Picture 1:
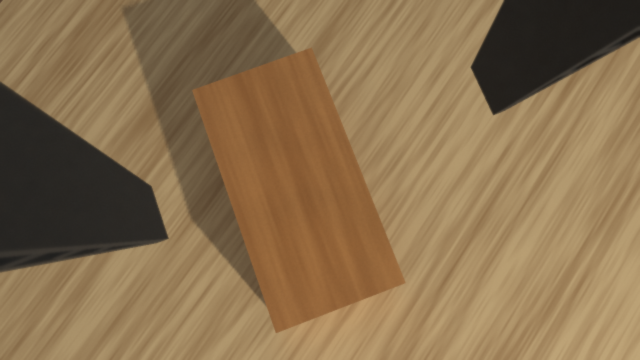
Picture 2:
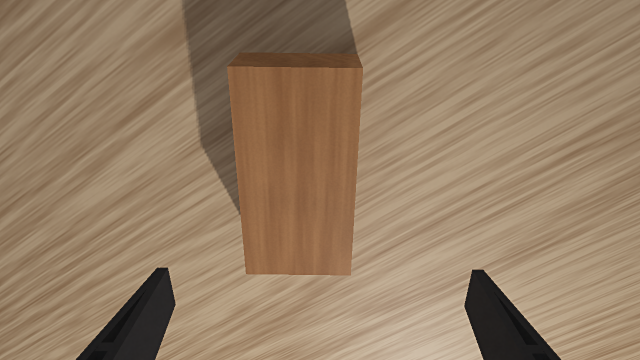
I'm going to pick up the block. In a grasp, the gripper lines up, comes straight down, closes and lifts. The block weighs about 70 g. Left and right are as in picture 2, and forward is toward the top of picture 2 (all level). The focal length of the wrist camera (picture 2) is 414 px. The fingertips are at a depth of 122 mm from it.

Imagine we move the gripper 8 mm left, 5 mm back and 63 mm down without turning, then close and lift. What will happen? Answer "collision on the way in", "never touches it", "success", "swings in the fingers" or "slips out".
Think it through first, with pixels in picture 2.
Open fingertips: [201, 194] and [401, 195]
Their height above the table: 17 mm
Way in: clear.
The fingers overlap it by 9 mm from their tips.
Width at the pads: 47 mm
Once gripped, the pads press on it head-on.
Weight: about 70 g
Center of mass: [298, 170], 10 mm horizontally from the middle of where it's gripped
The pads can hold that.
Answer: success

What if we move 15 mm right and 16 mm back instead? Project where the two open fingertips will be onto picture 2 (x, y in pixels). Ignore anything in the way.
[227, 325] and [506, 327]

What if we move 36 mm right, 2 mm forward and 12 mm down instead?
[297, 255] and [572, 257]

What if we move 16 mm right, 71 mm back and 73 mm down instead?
[268, 293] and [432, 294]

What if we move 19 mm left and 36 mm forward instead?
[73, 176] and [416, 178]

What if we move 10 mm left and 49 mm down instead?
[186, 201] and [404, 202]

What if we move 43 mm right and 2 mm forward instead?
[317, 281] and [617, 283]

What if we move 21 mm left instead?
[99, 286] and [394, 288]
